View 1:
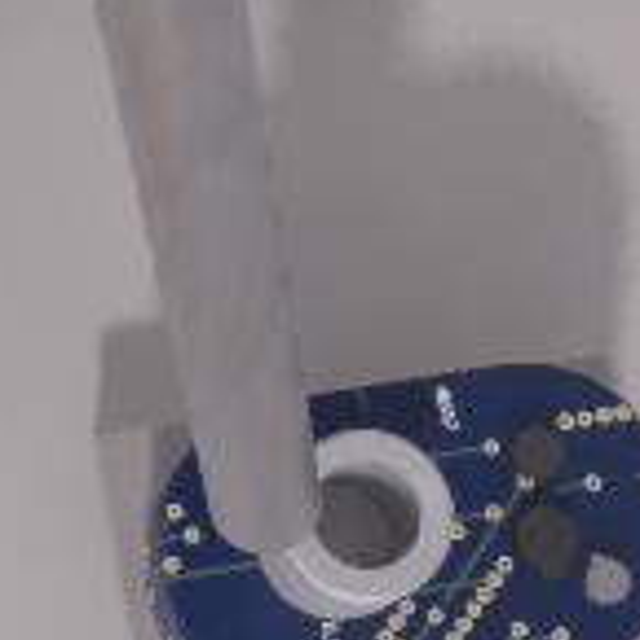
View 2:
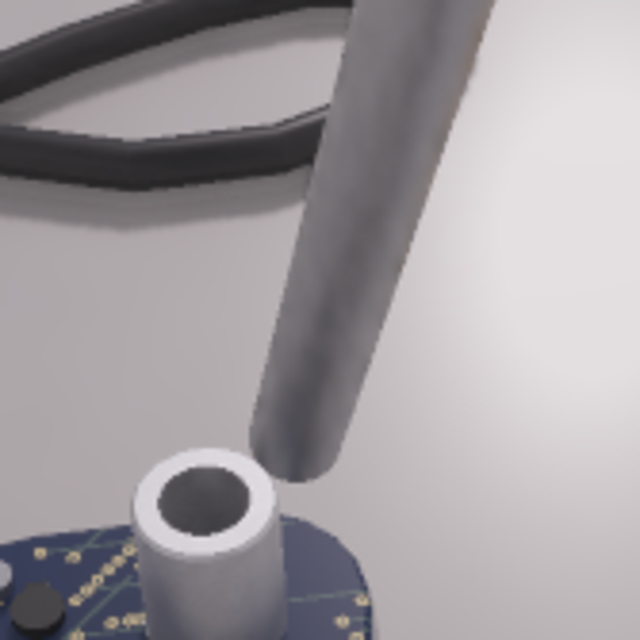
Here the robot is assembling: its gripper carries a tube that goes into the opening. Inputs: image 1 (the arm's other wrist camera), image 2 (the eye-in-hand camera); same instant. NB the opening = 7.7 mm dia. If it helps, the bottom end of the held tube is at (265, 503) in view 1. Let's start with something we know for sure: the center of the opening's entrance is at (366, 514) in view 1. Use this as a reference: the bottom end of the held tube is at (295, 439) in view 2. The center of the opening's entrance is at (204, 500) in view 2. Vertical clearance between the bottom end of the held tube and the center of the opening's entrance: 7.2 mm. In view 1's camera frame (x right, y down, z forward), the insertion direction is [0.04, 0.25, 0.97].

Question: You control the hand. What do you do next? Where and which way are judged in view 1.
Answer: Tilt the tube's rear end 10 degrees right and 19 degrees toward the bottom of the picture, pivoting on its leading end. Move the tube 7.8 mm right. Then slide it straight in.
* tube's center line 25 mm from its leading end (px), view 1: (230, 317)
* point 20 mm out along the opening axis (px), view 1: (413, 477)
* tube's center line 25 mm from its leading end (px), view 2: (336, 299)
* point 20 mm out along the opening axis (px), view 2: (185, 325)
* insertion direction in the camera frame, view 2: [0.03, 0.75, 0.66]
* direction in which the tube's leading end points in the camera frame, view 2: [-0.14, 0.48, 0.87]
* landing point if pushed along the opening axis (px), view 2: (299, 499)
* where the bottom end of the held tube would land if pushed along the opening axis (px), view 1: (254, 515)
